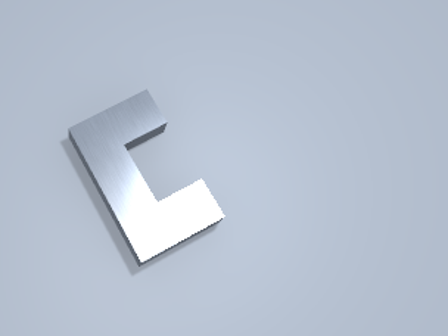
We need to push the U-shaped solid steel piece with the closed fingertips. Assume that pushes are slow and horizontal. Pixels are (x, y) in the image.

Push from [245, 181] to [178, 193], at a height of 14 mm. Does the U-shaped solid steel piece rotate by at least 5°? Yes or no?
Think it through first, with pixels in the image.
In the image, it goes mostly left.
The center of mass is at [137, 178].
The push's line passes below the center of mass.
Pushing left, below the center of mass, turns it clockwise.
Answer: Yes
